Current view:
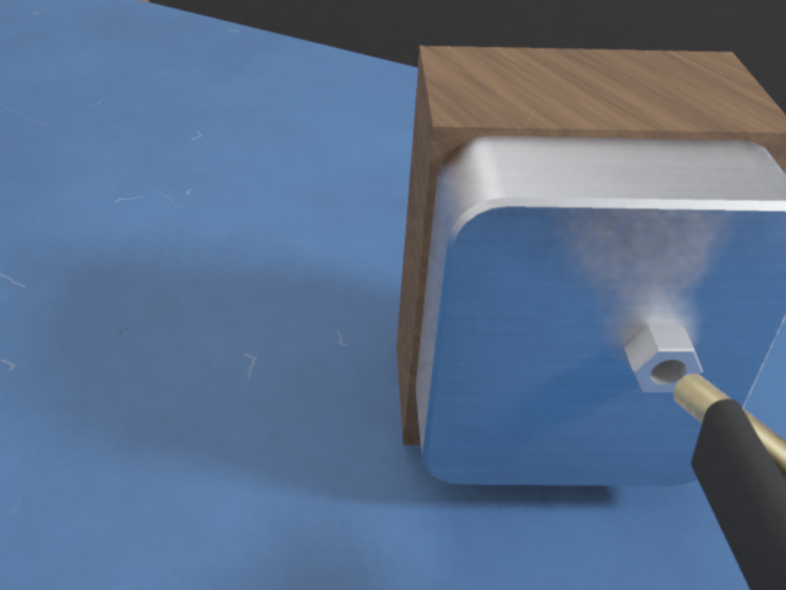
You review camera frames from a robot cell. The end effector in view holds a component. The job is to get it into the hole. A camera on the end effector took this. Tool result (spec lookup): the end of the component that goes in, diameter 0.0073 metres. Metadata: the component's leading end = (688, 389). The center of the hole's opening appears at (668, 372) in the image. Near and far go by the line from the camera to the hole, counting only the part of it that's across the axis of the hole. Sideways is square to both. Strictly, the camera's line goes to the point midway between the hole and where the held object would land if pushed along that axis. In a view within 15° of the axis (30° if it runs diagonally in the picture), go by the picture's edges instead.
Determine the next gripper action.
Tilt the component's back end 21 deg left and 6 deg farther from the camera, pivoting on its leading end. Shift the component 2.5 mm left and 3.9 mm farther from the camera. Then slide it straight in.
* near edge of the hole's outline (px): (663, 361)
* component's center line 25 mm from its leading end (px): (773, 456)
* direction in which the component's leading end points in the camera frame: [-0.27, -0.39, 0.88]
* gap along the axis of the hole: 9.6 mm
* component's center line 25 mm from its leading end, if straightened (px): (731, 487)
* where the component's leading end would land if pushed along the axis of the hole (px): (674, 357)
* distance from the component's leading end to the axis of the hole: 4.6 mm
